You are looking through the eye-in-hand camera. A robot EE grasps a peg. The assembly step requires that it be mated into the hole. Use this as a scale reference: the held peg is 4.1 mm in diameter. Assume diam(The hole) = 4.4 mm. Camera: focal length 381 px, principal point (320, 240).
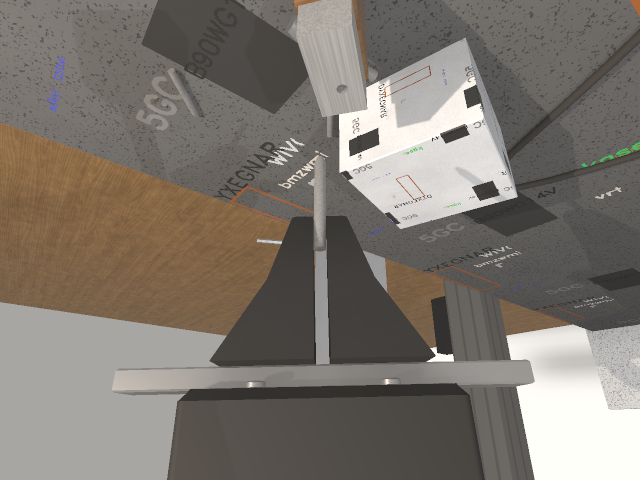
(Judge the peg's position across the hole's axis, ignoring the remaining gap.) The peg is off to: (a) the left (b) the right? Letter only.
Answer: a
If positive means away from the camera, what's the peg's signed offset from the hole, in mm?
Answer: +2 mm
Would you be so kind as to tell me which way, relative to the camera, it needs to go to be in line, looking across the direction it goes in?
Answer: Toward the camera
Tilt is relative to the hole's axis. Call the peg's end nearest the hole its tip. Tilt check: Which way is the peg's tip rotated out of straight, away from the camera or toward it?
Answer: The tip is rotated 2° toward the camera.
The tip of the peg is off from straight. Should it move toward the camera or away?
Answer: away
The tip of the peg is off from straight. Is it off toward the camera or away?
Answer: toward
